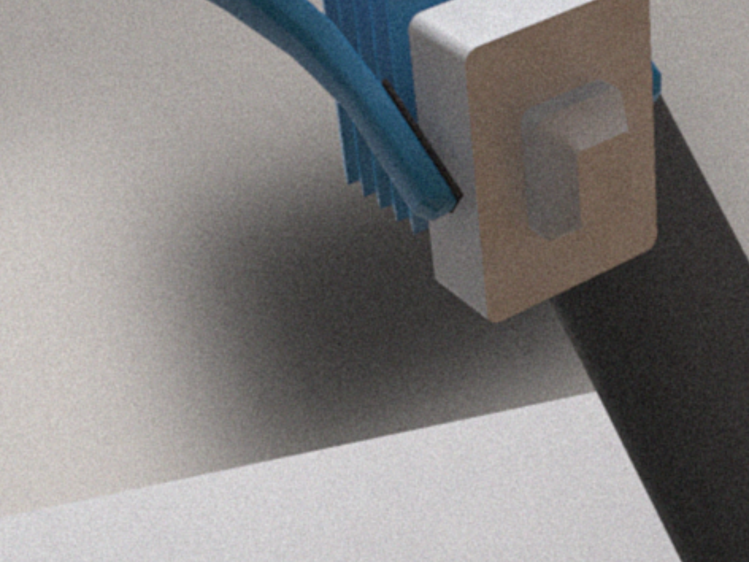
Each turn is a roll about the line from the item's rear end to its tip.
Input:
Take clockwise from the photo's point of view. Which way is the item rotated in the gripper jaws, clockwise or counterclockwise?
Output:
clockwise
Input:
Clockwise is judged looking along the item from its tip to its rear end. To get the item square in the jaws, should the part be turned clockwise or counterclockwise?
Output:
counterclockwise
